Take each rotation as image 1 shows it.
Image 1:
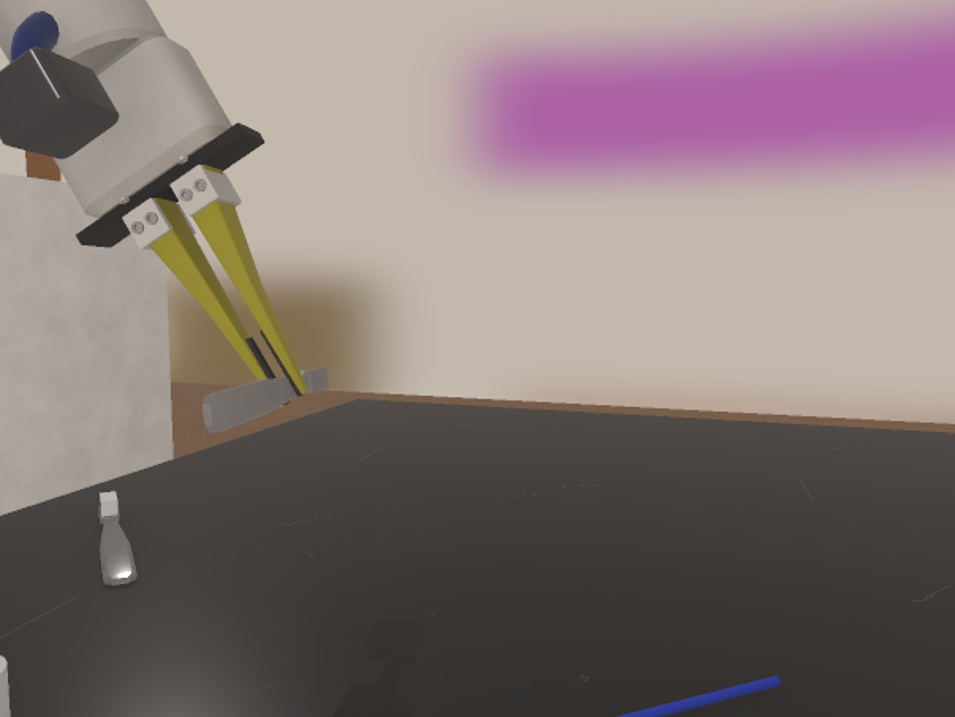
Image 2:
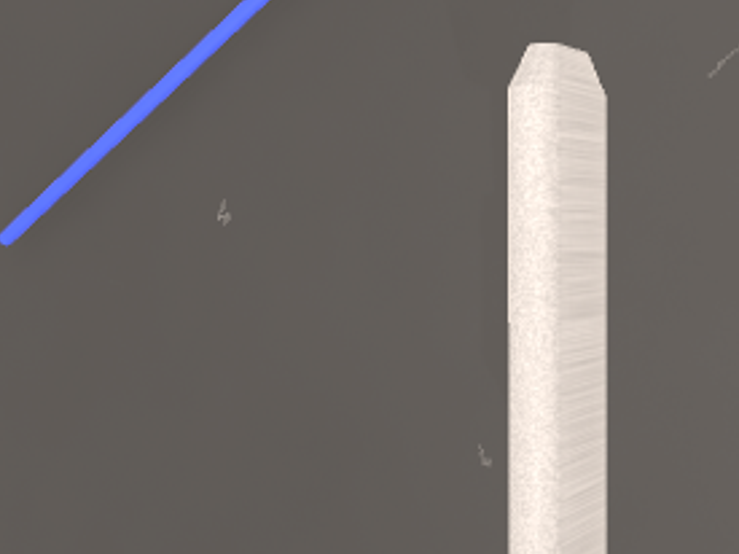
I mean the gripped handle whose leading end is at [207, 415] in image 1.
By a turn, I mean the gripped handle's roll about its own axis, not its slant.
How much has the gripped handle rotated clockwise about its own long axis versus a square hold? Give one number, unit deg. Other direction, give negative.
24
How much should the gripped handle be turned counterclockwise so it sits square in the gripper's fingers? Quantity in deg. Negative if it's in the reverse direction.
24
